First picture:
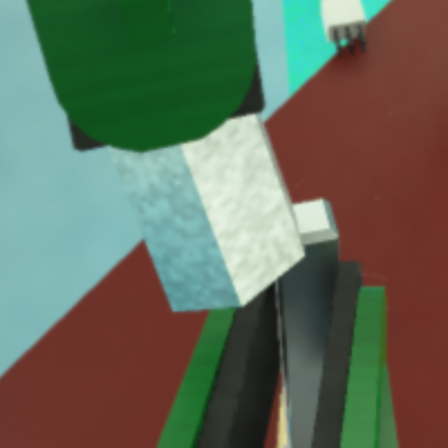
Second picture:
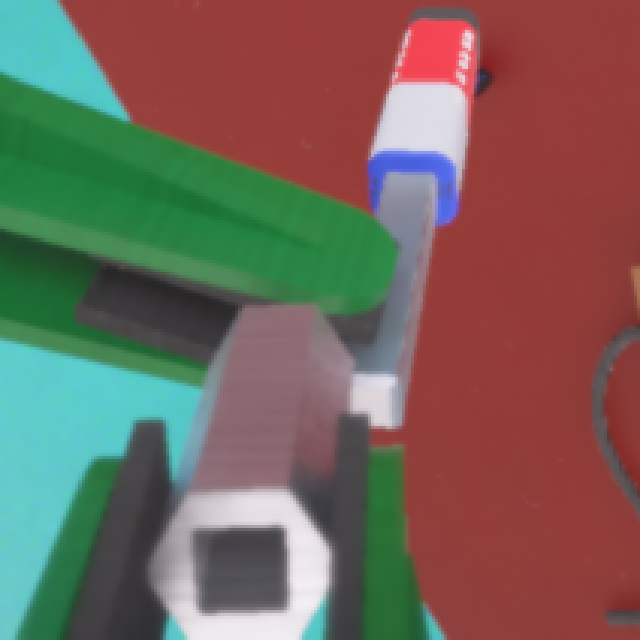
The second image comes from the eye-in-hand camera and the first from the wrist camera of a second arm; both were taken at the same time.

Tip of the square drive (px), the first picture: [303, 217]
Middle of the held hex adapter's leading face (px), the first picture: [240, 264]
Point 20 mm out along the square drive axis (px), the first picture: [292, 41]
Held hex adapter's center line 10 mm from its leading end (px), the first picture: [204, 168]
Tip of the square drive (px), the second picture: [367, 406]
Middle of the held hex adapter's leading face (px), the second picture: [282, 362]
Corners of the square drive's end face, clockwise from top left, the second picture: [338, 383], [392, 387], [394, 429], [342, 425]
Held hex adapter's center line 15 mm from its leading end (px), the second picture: [262, 463]
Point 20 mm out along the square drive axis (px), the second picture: [325, 602]
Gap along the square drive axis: 1.9 mm
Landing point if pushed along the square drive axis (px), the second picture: [287, 347]
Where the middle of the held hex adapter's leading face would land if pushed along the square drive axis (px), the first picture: [241, 281]
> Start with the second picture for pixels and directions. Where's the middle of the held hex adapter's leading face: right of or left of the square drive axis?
Left
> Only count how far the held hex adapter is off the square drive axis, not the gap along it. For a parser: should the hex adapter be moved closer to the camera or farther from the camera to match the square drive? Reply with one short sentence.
It should be moved farther from the camera.
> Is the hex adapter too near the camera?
Yes
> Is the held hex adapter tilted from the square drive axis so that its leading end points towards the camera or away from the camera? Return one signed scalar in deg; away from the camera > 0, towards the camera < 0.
15.4
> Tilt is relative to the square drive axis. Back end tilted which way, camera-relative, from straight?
Toward the camera.
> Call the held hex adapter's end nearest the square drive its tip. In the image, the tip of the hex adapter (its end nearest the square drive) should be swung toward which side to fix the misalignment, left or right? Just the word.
right
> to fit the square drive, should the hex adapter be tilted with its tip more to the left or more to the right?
right
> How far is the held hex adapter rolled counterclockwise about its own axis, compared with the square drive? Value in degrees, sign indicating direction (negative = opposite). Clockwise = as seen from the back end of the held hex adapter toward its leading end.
0.0
